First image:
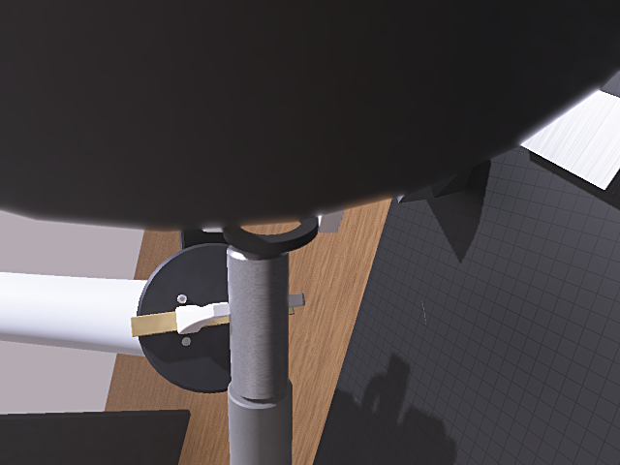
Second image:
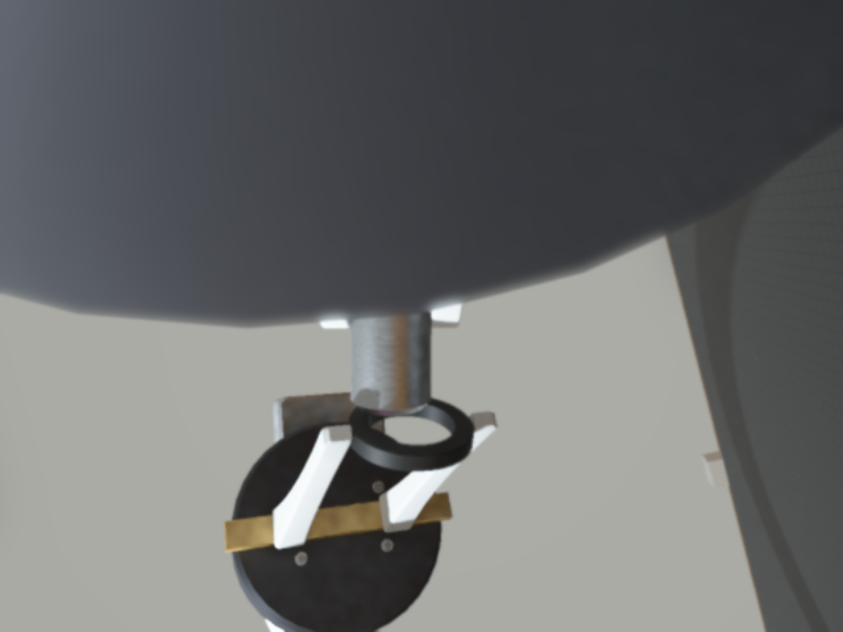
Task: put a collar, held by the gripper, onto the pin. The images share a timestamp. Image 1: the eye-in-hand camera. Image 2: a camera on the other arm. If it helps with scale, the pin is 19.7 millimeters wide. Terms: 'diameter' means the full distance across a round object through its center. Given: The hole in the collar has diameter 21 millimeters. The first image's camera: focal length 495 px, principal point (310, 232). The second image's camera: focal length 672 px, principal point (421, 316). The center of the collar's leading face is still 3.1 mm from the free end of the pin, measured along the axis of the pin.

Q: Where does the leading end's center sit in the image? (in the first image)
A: (271, 230)
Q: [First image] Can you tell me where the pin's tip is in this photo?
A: (258, 243)
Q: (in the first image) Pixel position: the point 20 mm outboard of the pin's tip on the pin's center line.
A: (257, 181)
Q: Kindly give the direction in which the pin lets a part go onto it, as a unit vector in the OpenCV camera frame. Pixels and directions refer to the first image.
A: [-0.02, 0.95, 0.31]
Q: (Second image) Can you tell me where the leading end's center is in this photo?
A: (411, 422)
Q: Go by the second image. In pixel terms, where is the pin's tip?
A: (391, 406)
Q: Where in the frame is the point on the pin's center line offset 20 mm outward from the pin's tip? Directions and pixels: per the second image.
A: (392, 482)
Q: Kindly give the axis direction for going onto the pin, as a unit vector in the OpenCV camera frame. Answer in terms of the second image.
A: [0.00, -0.99, -0.16]
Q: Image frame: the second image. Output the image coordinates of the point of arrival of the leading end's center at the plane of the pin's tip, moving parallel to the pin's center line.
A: (411, 409)
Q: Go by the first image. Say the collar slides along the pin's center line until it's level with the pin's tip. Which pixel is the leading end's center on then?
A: (271, 239)
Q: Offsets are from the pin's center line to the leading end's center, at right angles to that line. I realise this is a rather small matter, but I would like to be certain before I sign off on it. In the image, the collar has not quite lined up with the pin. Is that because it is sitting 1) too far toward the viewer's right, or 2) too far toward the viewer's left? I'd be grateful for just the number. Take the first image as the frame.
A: 1
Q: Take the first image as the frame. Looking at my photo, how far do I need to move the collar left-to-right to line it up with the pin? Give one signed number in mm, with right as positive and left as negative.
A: -4.2 mm
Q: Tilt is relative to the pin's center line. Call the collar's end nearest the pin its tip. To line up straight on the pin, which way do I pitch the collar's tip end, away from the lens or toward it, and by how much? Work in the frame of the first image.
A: Toward the lens, 11°
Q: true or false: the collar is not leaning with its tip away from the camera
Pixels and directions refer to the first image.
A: false
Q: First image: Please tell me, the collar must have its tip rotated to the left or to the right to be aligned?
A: To the left.
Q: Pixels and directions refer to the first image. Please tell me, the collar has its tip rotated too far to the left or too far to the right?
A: Too far to the right.
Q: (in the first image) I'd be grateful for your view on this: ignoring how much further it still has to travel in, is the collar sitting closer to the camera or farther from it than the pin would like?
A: farther
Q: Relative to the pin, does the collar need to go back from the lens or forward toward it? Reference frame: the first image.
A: Forward toward the lens, 4.2 mm.
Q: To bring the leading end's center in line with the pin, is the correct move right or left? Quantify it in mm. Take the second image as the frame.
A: 5.0 mm left
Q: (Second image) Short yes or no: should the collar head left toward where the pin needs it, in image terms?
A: Yes
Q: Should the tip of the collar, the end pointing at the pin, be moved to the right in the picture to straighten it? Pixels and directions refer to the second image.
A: No
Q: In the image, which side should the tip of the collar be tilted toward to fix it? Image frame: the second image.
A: Left
